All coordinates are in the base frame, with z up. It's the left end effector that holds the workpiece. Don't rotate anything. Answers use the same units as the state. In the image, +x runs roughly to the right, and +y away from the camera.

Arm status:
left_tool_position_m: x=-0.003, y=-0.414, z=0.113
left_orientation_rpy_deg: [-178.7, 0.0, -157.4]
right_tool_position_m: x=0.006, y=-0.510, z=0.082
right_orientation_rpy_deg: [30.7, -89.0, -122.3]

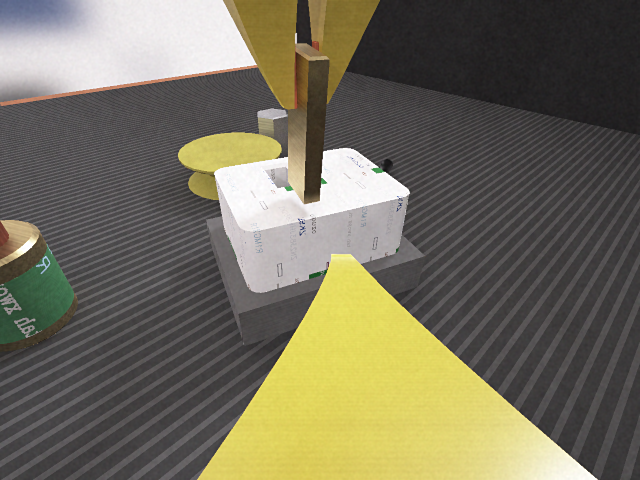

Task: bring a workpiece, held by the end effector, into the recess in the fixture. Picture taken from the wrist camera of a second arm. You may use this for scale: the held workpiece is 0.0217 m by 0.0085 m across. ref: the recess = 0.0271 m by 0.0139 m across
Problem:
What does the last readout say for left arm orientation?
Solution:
[-178.7, 0.0, -157.4]

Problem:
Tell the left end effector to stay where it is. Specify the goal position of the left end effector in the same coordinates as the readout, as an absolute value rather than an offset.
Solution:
x=-0.003, y=-0.414, z=0.113
